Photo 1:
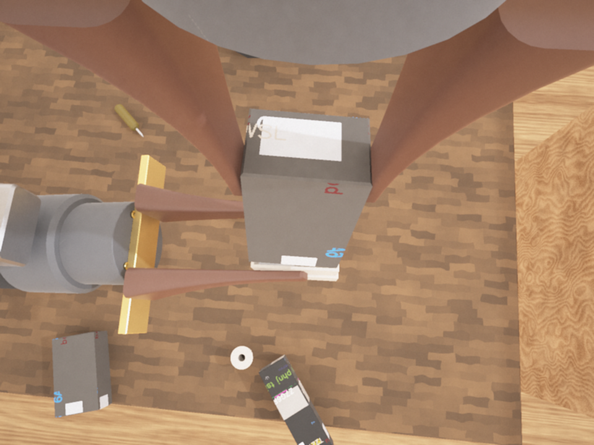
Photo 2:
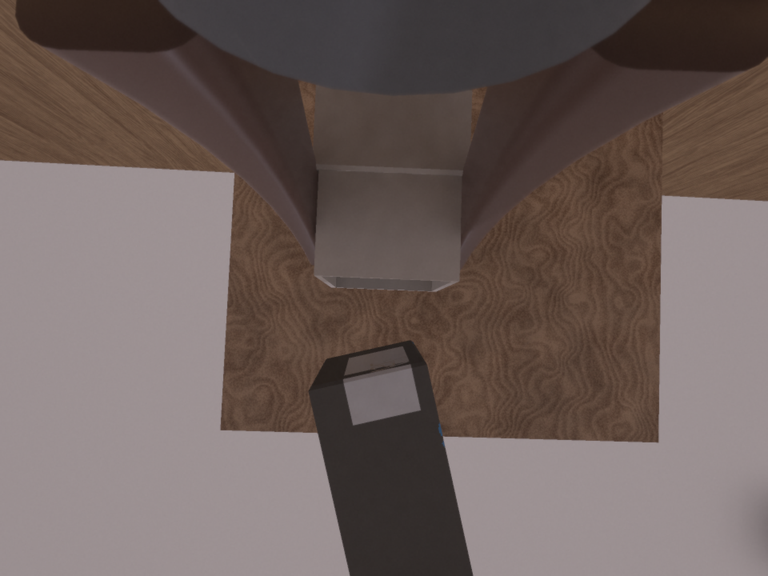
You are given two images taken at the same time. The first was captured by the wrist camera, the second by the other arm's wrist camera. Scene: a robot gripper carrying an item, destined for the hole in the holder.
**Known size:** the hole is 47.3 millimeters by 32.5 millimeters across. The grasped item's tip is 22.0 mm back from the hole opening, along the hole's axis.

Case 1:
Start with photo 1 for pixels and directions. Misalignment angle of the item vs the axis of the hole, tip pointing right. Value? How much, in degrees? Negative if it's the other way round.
-5
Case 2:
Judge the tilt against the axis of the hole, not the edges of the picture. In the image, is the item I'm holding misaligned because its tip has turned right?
No
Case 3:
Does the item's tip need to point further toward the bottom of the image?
No
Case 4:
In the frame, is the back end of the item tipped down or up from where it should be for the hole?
up
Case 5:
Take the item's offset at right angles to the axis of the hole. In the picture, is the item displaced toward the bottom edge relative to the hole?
Yes
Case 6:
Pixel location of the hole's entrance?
(296,238)
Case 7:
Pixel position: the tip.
(294,238)
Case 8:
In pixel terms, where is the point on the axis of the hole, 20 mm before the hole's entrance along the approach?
(295,231)
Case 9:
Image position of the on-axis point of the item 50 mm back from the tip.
(302,188)
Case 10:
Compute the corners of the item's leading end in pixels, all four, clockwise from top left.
(256,212), (335,217), (335,266), (250,260)
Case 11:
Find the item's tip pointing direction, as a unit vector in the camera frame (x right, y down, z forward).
[-0.07, 0.46, 0.89]
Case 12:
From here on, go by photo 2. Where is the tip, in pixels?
(367,359)
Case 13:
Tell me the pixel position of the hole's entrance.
(385,284)
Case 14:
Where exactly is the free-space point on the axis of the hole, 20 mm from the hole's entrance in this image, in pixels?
(382,353)
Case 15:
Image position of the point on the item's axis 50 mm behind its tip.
(404,525)
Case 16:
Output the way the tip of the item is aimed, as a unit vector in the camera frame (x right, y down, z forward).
[-0.21, -0.98, -0.03]
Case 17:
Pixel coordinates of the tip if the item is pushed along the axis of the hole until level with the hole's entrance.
(370,284)
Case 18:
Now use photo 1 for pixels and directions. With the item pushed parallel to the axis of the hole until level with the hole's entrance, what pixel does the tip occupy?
(295,245)
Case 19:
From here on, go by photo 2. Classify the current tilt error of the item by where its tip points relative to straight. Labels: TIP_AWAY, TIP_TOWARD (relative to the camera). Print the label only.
TIP_TOWARD
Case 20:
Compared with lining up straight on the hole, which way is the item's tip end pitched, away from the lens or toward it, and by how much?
Toward the lens, 5°
